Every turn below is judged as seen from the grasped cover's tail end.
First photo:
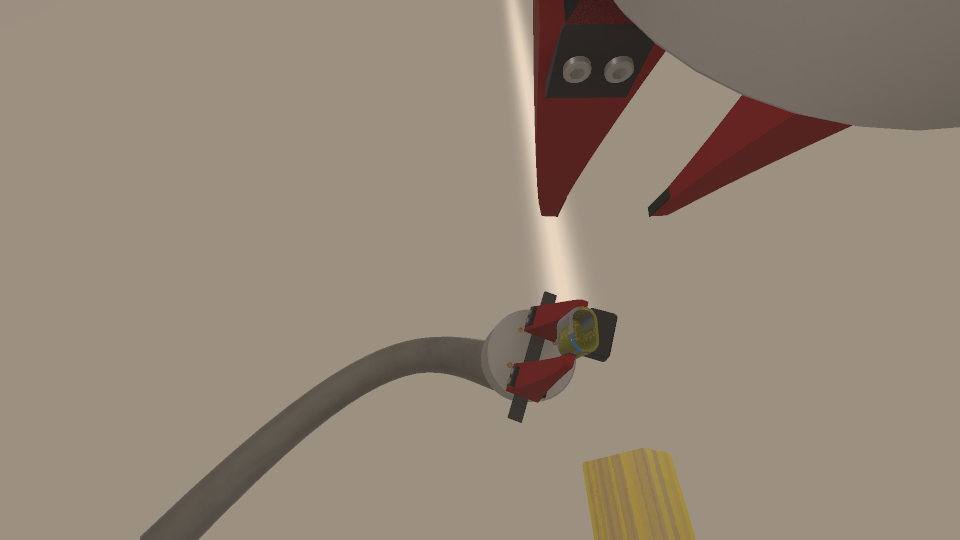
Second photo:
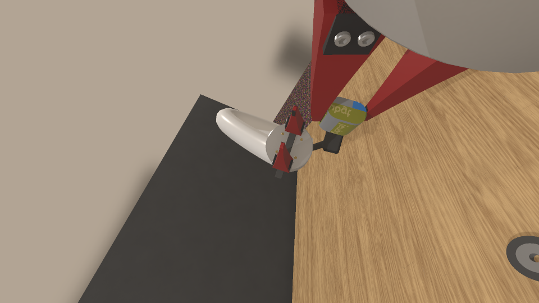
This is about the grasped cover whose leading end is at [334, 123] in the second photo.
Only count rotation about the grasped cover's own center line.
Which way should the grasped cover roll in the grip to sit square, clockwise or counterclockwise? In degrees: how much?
16.9° counterclockwise

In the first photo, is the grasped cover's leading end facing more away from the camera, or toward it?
toward

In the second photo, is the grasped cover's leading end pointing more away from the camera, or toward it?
away

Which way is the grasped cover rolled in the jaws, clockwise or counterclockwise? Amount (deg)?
16.9° clockwise
